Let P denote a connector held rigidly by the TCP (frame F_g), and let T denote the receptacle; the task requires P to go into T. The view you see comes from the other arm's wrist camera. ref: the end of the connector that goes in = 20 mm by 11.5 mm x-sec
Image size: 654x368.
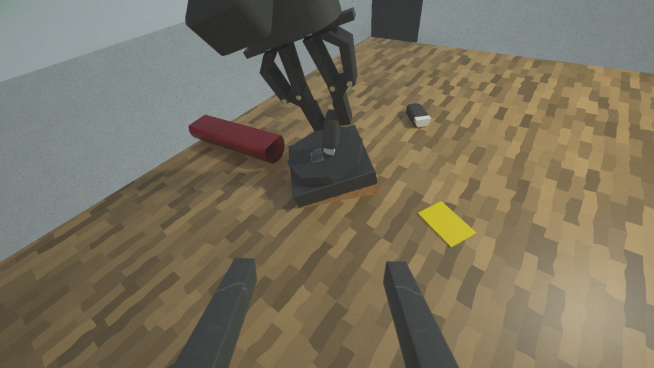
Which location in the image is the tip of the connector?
(330, 148)

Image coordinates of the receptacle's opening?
(316, 155)

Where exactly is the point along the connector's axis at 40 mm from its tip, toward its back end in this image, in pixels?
(332, 117)

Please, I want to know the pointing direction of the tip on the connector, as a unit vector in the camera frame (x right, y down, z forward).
[-0.06, 0.64, 0.77]

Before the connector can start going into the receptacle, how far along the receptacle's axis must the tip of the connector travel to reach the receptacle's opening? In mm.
4.3 mm

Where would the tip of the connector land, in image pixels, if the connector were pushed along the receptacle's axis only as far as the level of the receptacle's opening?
(331, 151)

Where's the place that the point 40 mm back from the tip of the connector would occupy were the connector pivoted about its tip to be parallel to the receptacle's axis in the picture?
(319, 117)

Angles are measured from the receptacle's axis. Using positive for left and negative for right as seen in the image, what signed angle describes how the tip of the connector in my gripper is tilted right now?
17°

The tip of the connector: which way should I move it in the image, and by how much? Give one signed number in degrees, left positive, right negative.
-17°

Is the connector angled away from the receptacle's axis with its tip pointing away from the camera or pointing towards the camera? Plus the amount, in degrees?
Away, 7 degrees

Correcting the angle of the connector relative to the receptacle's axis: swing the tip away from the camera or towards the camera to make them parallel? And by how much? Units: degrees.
Towards, 7 degrees

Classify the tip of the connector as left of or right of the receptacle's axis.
Right

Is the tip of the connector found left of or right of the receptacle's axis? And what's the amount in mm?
Right, 16.4 mm

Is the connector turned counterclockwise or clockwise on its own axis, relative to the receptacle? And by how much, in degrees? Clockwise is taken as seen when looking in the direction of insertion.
Clockwise, 21 degrees
